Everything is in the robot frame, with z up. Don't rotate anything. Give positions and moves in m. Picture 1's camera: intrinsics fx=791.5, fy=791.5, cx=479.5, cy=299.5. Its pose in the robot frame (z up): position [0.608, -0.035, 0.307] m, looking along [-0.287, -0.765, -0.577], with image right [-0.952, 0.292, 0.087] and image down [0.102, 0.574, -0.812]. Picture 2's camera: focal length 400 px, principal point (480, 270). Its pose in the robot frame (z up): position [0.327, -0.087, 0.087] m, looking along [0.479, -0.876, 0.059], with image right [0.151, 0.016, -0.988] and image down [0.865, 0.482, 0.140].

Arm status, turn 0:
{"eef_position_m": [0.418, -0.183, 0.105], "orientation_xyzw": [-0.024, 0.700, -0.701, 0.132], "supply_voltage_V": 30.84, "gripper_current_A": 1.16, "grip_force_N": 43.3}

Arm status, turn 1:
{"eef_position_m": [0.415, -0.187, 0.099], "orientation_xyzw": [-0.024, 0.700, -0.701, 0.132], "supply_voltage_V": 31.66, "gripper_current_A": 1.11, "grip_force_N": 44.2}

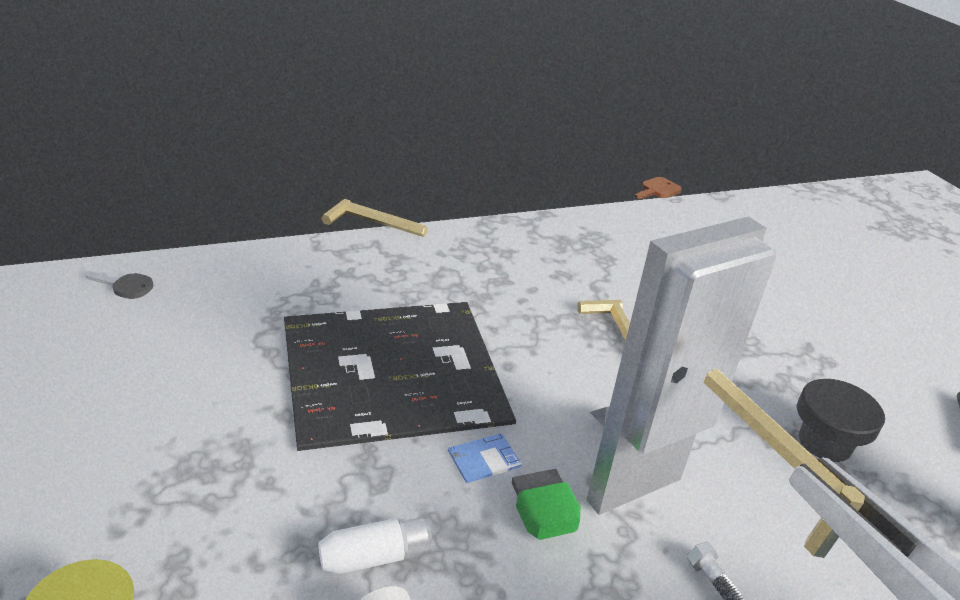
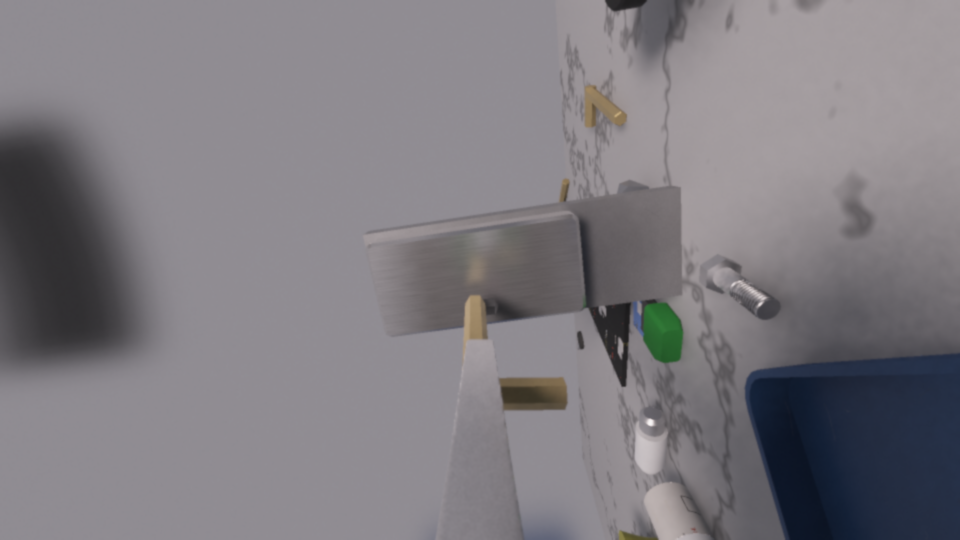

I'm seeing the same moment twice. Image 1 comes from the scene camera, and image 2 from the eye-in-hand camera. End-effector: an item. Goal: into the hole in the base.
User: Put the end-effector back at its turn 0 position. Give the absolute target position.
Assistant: [0.418, -0.183, 0.105]
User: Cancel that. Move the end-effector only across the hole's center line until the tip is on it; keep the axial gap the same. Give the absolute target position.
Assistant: [0.421, -0.186, 0.094]
